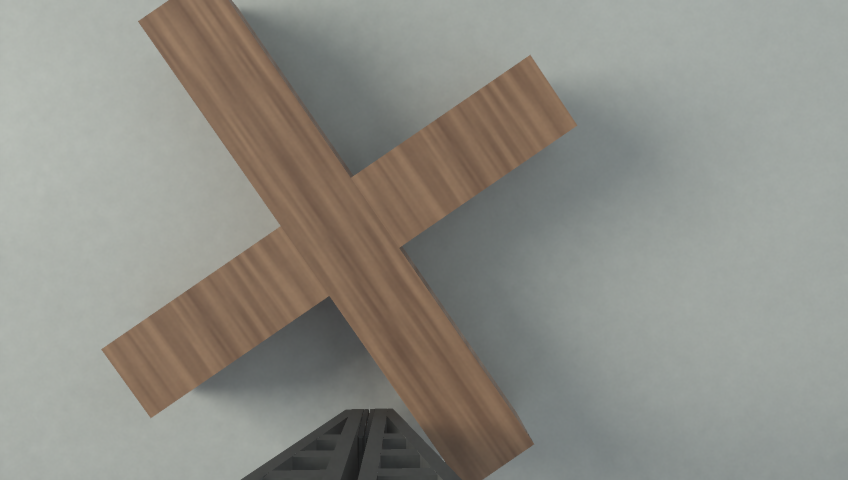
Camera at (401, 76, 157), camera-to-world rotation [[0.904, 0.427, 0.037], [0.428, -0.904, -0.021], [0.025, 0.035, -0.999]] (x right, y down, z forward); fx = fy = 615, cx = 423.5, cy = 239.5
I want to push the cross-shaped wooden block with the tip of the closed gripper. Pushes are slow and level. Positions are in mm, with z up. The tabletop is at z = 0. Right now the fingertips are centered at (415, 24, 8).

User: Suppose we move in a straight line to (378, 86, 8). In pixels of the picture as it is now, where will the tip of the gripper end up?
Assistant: (341, 142)

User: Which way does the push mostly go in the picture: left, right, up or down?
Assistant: up

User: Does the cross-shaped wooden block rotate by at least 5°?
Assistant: No.

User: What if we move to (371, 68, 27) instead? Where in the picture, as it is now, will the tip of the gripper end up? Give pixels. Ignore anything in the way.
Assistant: (267, 193)
